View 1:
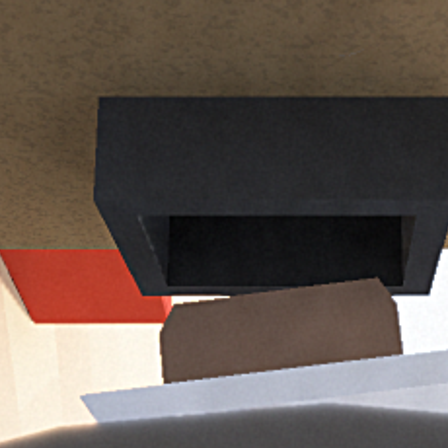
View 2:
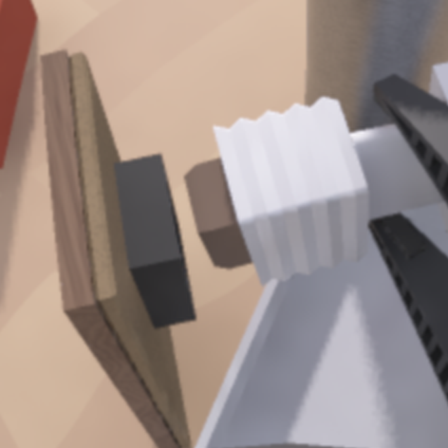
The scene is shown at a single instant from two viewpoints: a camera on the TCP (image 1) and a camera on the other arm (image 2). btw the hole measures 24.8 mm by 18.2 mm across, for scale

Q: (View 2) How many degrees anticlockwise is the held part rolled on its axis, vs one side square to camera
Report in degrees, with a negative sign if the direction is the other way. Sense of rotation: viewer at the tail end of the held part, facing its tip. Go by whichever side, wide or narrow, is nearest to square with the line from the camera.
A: -26

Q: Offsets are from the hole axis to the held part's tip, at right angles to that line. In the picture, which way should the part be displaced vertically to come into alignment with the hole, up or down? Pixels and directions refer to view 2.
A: Down

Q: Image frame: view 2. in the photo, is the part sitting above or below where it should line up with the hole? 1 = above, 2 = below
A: 1

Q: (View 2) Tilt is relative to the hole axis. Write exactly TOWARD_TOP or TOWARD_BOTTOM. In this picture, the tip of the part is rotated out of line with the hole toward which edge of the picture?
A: TOWARD_BOTTOM

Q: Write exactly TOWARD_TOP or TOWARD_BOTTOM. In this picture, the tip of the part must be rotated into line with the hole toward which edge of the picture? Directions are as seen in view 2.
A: TOWARD_TOP

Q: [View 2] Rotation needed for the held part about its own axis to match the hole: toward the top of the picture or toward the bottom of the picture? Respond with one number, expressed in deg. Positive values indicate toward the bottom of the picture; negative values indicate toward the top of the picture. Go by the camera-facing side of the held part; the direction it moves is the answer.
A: -4

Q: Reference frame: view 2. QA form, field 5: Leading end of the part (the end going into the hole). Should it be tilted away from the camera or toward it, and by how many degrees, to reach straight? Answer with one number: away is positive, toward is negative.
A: -5°

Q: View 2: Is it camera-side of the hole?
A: No.

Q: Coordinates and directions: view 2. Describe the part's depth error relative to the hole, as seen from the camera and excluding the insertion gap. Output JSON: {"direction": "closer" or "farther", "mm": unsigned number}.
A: {"direction": "farther", "mm": 1.5}

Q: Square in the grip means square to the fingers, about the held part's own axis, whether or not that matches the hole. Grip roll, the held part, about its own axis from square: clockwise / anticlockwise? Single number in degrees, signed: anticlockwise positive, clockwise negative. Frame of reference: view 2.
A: 3
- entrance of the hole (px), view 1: (281, 253)
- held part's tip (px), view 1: (282, 310)
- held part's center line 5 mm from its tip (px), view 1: (288, 359)
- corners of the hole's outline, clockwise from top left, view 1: (136, 215), (416, 215), (402, 286), (167, 286)
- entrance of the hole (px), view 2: (179, 240)
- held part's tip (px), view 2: (199, 223)
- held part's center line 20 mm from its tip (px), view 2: (290, 197)
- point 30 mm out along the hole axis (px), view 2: (319, 214)
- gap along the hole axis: 4.7 mm
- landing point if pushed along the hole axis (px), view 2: (177, 227)
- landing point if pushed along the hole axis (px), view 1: (283, 265)

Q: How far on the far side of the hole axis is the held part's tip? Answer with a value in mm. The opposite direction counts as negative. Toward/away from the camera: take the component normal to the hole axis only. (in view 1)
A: 3.2

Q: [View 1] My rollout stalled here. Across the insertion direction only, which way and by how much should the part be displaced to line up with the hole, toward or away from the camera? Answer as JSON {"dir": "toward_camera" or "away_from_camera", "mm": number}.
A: {"dir": "toward_camera", "mm": 3.2}
